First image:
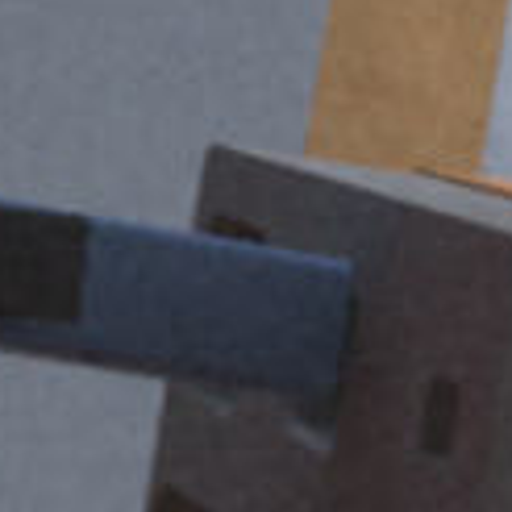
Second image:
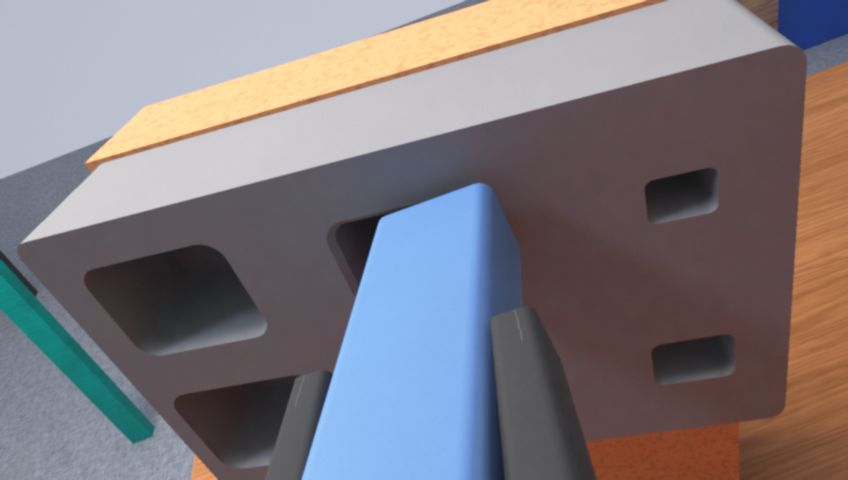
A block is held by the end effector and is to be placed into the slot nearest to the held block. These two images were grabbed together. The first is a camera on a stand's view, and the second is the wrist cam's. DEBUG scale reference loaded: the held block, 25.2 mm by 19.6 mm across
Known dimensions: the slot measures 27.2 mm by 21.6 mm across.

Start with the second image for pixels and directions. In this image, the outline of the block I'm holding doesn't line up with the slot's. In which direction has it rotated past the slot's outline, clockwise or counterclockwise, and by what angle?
Counterclockwise, 8°.
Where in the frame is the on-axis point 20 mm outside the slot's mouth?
[394, 319]
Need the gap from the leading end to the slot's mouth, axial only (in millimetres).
4.0
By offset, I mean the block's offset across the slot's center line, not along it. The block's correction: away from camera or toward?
Away from the camera.
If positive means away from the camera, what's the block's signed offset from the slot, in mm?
-9.1 mm
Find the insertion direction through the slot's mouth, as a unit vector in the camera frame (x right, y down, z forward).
[0.06, -0.60, 0.80]
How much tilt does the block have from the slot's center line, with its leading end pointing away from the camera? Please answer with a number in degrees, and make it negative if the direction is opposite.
1
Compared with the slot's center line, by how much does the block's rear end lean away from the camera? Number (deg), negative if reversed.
-1
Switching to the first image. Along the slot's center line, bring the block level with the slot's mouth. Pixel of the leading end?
[347, 337]
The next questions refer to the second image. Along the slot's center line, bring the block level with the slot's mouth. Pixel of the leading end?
[449, 226]
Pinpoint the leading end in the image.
[448, 237]
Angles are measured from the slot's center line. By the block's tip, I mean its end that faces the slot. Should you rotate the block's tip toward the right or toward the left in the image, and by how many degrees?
Toward the left, 2°
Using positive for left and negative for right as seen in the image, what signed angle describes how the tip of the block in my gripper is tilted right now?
-2°
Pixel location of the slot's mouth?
[403, 256]
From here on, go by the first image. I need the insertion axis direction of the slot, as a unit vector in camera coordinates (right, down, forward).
[0.88, 0.15, 0.44]
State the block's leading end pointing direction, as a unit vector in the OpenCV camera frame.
[0.89, 0.19, 0.42]
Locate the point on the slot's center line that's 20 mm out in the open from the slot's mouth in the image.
[183, 342]
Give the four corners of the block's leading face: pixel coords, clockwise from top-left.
[308, 268], [356, 261], [332, 401], [285, 401]
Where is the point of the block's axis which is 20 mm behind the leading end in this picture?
[181, 308]
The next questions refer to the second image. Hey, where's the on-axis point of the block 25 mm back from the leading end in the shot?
[439, 320]
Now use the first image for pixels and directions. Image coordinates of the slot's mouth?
[318, 360]
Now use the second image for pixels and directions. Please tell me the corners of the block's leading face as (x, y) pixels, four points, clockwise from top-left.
[373, 219], [487, 178], [523, 255], [415, 289]
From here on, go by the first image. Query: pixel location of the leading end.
[320, 333]
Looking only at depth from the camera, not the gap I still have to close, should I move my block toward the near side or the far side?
Toward the far side.
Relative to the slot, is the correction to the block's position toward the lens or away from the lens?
Away from the lens
